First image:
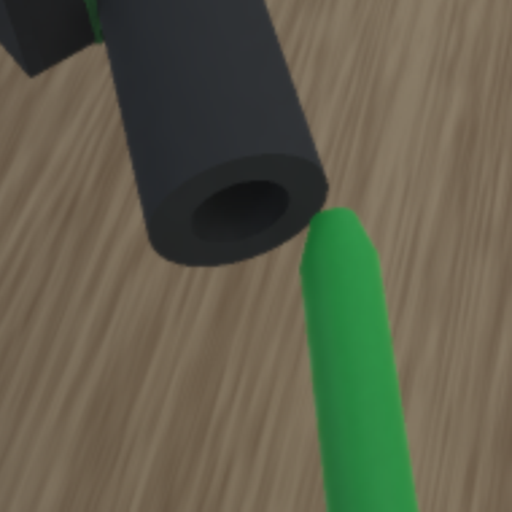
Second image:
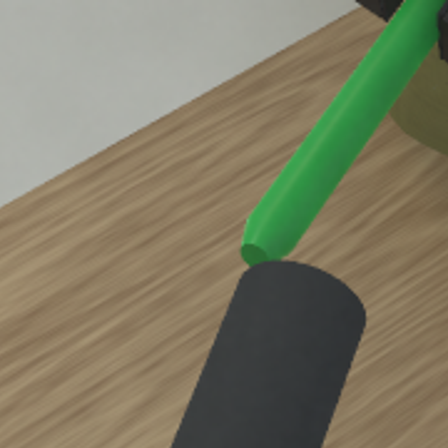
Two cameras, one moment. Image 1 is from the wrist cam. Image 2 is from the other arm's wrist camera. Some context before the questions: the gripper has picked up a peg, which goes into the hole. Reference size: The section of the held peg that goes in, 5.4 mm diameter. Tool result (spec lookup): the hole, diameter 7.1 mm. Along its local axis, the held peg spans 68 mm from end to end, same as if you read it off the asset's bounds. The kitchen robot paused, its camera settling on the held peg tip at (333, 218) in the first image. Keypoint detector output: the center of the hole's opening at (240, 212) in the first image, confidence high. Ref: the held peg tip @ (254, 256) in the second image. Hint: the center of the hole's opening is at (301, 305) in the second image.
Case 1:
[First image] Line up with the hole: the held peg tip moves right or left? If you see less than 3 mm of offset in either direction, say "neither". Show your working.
Tip at (333, 218), hole at (240, 212)
Gap along the axis ≈ 3.1 mm
Pushed straight in, it lands at (320, 181)
Its miss has a component of 85.8 px right
Scale that way ≈ 14.41 px/mm
Offset = 85.8 / 14.41 = 6.0 mm
Answer: left

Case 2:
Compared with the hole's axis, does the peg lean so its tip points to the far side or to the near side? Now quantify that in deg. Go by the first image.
5° to the near side

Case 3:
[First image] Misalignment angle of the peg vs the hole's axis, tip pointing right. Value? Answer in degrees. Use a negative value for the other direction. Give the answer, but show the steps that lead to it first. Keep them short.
Tip at (333, 218)
10 mm back along its center line: (352, 361)
If it were straight, that would be at (377, 348)
The difference has a component of 28.1 px left
At about 15.81 px/mm, that's 28.1 / 15.81 = 1.8 mm
Its rear end leans asin(1.8 / 10) = 10° that way, so its tip points right
Answer: +10

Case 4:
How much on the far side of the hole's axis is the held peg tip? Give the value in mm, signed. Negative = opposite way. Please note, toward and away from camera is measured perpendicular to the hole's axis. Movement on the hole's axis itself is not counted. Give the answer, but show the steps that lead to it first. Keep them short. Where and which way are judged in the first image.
The first image: tip at (333, 218), hole at (240, 212)
The second image: tip at (254, 256), hole at (301, 305)
Let g be the gap along the axis, d the offset away from the first image's camera, and s the offset to the right in the first image
s ≈ 6.0 mm
In the first image it looks 2.5 mm out along the axis: 0.85 g + 0.53 d - 0.02 s = 2.5
In the second image it looks 2.7 mm out along the axis: 0.84 g - 0.55 d = 2.7
Solving: g = 3.1 mm, d = -0.1 mm
Answer: -0.1

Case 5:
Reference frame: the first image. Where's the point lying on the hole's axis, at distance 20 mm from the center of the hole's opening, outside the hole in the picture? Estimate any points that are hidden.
(319, 490)

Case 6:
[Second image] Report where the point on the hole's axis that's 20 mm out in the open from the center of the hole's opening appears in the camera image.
(362, 146)

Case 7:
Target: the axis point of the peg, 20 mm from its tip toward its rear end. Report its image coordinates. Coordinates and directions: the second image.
(345, 128)

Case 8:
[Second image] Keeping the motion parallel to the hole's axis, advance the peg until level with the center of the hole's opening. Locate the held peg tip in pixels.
(243, 282)
